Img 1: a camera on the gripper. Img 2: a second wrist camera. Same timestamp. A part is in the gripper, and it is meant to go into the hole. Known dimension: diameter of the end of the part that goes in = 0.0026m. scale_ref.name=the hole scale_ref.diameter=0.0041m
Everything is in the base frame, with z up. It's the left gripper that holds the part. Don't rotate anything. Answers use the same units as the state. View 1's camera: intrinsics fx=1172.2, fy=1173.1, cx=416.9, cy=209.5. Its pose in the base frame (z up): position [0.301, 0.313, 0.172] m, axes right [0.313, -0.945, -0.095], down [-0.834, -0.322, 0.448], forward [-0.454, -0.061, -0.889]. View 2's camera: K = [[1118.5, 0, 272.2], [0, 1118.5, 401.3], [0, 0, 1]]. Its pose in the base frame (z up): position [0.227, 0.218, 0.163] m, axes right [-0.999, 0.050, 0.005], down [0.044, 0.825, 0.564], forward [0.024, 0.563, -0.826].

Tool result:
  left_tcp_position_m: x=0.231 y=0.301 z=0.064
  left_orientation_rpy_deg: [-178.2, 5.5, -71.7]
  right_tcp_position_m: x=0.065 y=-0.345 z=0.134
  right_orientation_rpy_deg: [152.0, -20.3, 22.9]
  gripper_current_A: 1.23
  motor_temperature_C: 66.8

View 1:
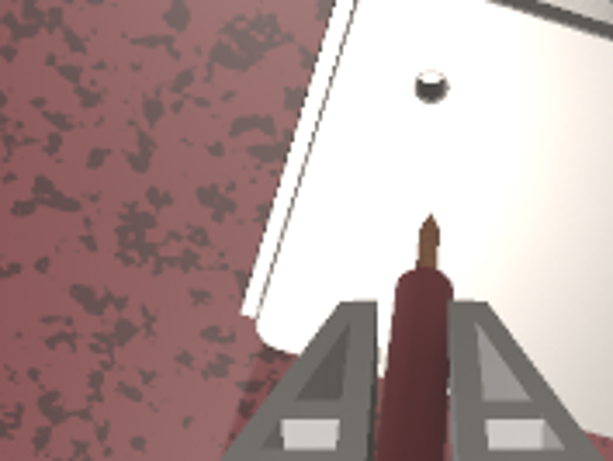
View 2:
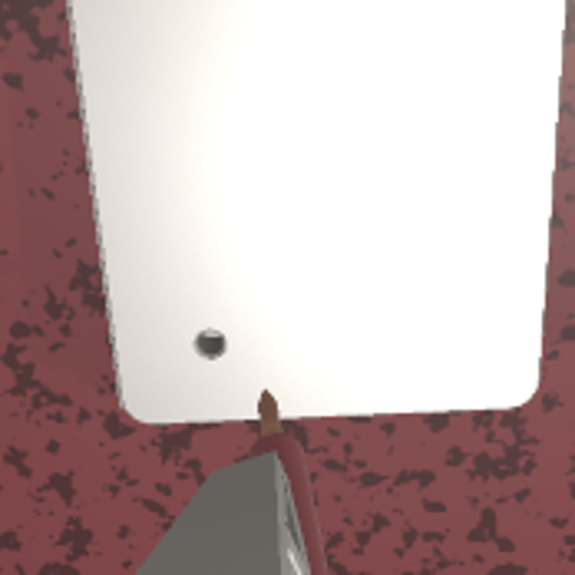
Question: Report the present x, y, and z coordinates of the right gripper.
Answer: x=0.065 y=-0.345 z=0.134

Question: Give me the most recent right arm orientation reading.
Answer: [152.0, -20.3, 22.9]
